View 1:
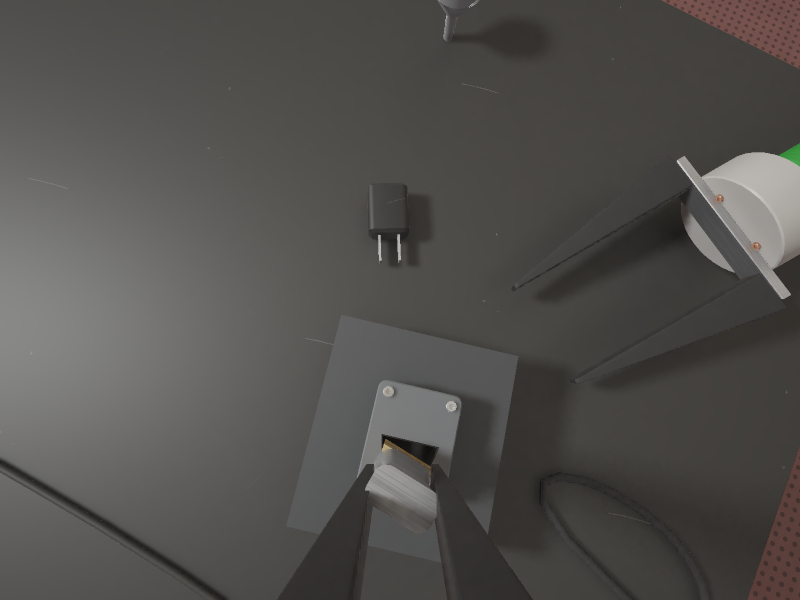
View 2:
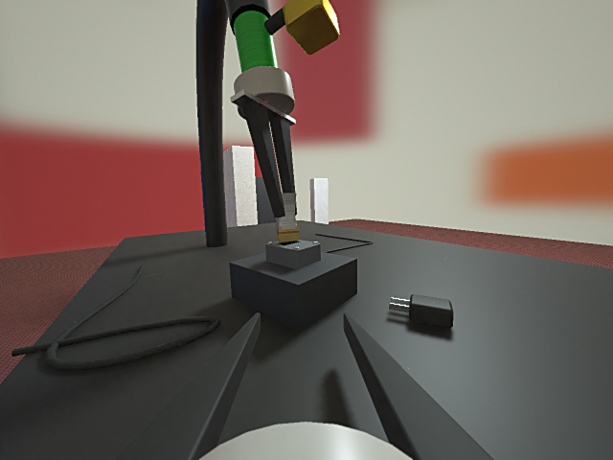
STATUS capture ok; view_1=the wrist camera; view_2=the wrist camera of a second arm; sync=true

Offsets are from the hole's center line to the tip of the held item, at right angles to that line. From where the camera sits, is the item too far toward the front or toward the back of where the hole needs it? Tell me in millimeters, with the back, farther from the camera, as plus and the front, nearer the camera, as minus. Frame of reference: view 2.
+4.2 mm
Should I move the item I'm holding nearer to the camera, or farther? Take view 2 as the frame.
I should move it nearer.
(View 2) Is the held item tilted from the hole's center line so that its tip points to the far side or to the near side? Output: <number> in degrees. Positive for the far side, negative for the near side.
-3
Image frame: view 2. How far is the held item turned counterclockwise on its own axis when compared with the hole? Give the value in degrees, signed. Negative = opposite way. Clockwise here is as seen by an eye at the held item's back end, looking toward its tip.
-18
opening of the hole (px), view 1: (406, 457)
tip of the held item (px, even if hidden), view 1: (401, 466)
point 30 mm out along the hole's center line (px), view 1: (411, 469)
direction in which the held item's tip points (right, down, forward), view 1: [0.00, 0.18, 0.98]
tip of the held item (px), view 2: (286, 240)
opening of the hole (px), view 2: (288, 242)
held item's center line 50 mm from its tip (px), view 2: (285, 198)
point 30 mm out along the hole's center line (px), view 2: (287, 217)
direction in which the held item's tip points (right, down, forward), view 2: [0.02, 1.00, 0.08]
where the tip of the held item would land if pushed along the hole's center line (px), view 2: (286, 242)
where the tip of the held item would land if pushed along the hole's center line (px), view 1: (401, 465)
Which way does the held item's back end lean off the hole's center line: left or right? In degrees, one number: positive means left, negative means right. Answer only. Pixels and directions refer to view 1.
+3
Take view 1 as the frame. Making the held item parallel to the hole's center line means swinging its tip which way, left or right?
left
